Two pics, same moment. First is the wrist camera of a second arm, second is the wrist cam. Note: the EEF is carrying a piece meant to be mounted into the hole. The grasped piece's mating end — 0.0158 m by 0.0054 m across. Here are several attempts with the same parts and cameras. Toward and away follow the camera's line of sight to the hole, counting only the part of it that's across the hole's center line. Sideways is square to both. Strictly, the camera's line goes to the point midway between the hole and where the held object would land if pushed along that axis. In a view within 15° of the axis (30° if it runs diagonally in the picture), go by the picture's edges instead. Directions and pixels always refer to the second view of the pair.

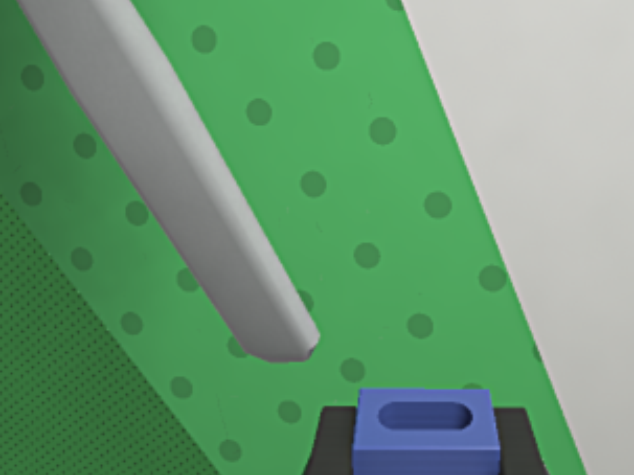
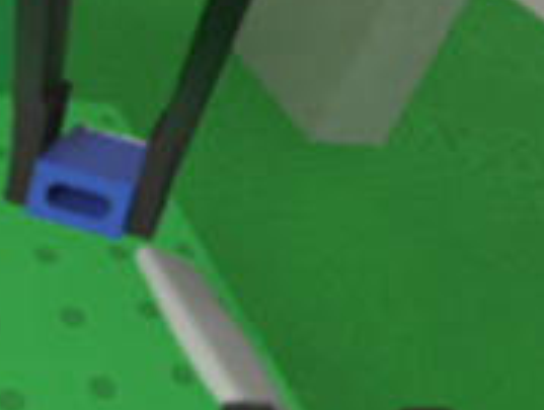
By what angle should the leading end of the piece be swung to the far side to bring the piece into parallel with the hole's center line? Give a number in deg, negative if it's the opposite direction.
-16
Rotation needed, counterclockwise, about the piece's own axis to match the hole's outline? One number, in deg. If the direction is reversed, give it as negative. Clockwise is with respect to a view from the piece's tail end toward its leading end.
14
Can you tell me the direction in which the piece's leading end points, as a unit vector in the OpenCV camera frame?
[-0.32, -0.06, 0.95]
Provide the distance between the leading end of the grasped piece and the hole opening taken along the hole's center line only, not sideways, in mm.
9

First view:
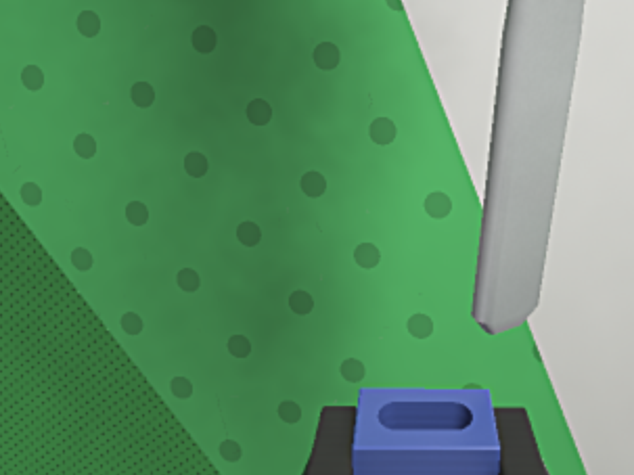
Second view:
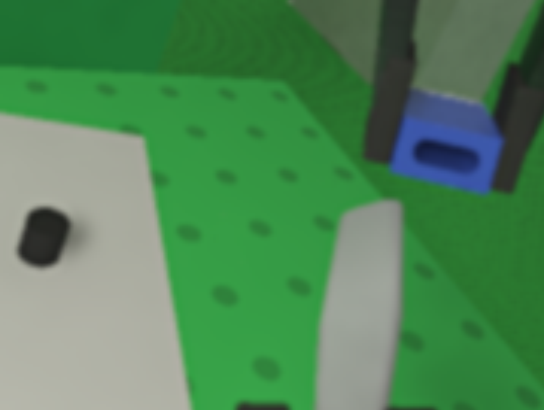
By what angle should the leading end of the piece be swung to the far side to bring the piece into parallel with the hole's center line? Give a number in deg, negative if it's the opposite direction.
-1
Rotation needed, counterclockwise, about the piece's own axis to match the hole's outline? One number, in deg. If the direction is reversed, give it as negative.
-32
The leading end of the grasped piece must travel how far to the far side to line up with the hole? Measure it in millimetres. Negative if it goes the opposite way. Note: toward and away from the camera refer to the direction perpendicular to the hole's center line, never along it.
-8
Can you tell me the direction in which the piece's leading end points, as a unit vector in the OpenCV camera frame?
[0.13, -0.18, 0.97]
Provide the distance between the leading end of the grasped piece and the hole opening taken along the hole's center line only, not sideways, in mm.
9

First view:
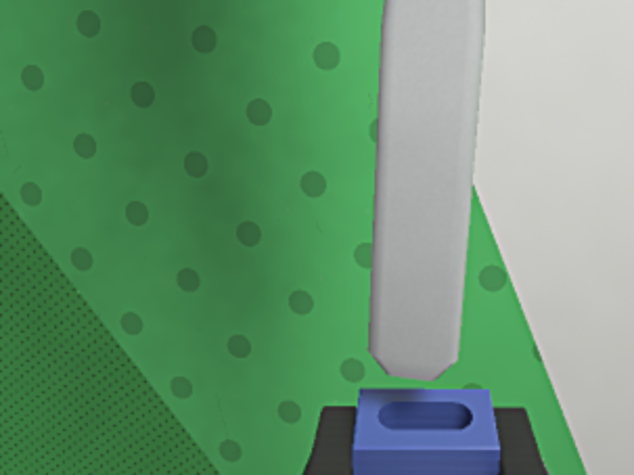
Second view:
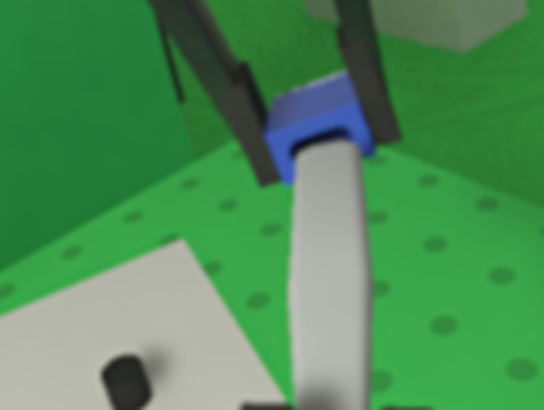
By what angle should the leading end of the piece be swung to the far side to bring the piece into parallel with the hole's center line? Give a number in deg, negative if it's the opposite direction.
8
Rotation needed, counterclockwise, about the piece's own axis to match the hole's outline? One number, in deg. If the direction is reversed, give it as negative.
8
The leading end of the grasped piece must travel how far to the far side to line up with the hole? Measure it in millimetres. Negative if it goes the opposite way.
3
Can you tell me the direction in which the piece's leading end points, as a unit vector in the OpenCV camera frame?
[0.03, -0.34, 0.94]
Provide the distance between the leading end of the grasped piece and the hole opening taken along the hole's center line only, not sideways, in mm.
11

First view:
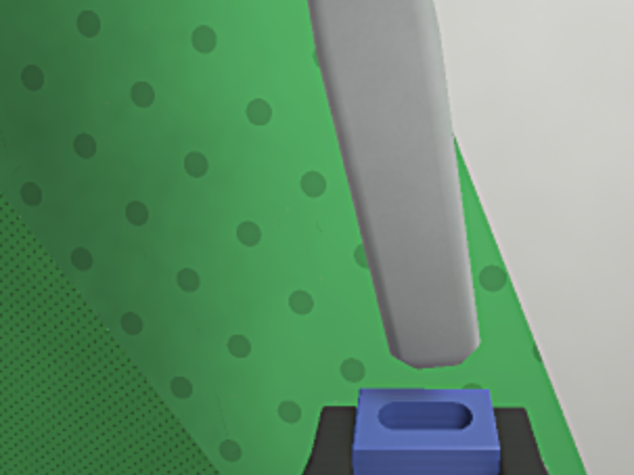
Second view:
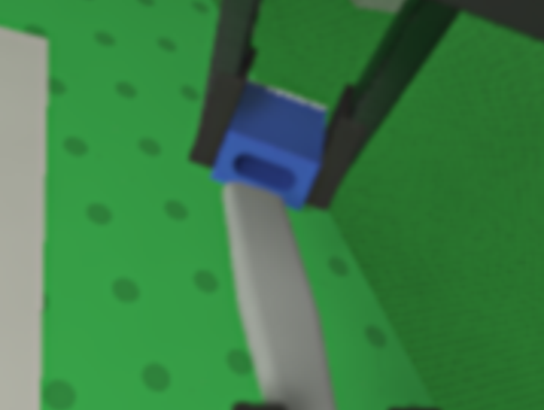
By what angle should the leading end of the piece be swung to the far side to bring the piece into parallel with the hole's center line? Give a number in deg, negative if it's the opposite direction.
-9
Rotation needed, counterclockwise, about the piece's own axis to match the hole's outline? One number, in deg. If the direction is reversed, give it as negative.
1
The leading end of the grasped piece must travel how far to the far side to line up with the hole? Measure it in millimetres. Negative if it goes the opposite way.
1
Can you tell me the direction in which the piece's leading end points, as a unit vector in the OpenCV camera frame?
[-0.13, -0.23, 0.96]
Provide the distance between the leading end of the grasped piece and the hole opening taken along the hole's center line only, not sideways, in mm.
13
